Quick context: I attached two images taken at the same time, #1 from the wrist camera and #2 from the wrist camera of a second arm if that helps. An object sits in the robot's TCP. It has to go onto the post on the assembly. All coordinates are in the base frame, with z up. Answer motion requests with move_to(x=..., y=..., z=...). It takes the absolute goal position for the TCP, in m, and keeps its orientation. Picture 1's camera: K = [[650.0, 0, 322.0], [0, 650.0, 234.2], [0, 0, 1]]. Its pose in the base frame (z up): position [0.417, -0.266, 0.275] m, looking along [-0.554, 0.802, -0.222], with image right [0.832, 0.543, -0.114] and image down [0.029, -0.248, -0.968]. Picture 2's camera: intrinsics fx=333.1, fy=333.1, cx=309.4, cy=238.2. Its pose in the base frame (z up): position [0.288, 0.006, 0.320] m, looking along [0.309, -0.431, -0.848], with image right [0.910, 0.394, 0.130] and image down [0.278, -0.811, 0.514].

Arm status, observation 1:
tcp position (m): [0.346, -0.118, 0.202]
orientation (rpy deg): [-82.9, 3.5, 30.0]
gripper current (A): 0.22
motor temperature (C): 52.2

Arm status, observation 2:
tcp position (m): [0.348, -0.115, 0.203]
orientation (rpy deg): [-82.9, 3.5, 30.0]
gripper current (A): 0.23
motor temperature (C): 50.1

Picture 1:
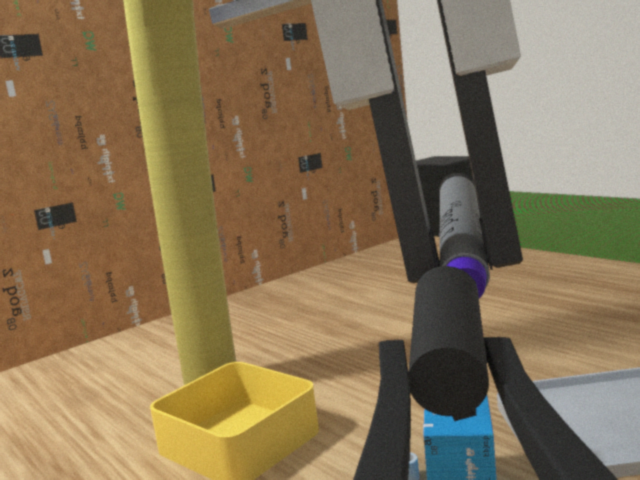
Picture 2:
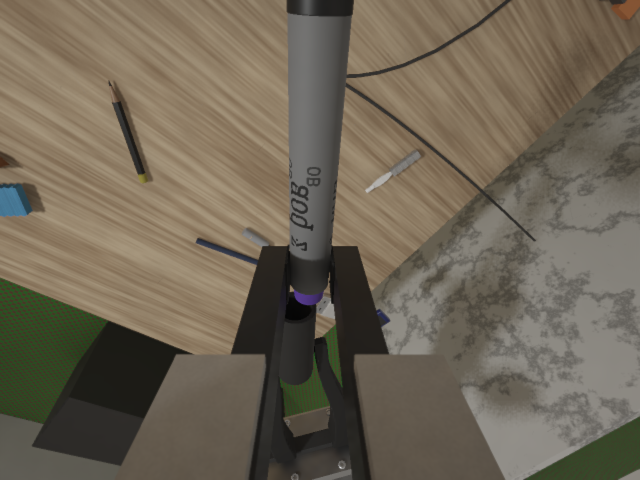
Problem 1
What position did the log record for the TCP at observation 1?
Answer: [0.346, -0.118, 0.202]

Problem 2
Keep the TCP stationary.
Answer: move_to(x=0.348, y=-0.115, z=0.203)

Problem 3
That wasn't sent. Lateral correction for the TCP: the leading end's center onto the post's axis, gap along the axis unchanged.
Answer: move_to(x=0.354, y=-0.113, z=0.202)
